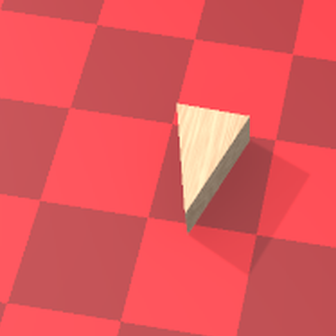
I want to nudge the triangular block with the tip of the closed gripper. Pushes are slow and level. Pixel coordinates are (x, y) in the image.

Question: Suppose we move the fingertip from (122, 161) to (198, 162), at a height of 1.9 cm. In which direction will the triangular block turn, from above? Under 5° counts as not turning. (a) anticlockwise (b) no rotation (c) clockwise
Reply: a

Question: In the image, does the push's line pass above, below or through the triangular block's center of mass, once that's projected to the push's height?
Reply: Below it

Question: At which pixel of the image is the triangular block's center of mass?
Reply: (205, 154)

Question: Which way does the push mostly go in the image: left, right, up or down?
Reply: right
